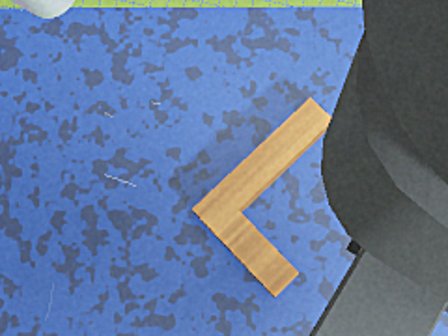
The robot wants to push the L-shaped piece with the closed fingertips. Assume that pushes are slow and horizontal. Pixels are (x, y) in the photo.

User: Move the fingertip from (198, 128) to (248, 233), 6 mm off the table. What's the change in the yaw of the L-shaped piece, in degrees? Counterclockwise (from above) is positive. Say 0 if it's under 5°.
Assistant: 27
